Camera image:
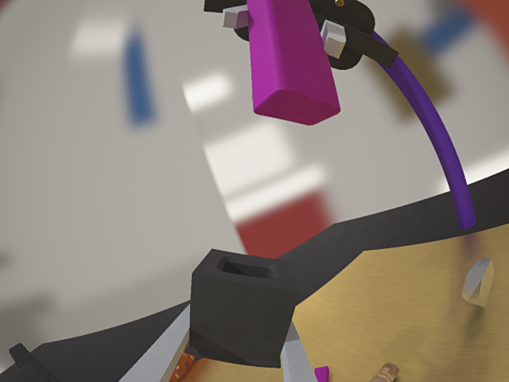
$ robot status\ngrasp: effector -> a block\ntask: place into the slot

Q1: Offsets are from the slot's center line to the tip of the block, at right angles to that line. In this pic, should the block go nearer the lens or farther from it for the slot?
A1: Farther
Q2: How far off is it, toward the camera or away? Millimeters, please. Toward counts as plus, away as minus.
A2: +30 mm
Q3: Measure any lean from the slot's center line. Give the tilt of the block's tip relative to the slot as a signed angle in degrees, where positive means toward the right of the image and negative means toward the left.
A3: +12°
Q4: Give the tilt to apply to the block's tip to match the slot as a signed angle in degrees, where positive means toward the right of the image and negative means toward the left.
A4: -12°
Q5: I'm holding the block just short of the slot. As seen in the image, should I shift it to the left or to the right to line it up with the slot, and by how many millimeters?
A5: To the left, 8 mm
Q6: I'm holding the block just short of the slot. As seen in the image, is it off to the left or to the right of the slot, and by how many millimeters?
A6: To the right, 8 mm
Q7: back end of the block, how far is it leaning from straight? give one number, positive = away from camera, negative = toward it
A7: +4°
